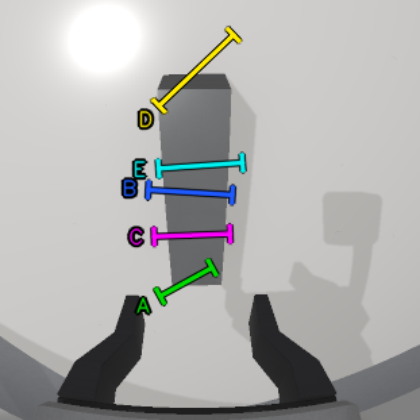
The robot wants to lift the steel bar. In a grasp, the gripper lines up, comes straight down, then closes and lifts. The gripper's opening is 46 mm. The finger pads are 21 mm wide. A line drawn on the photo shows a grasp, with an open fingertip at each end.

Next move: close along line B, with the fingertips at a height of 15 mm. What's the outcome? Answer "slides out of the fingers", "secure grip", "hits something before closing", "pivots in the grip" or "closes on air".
secure grip
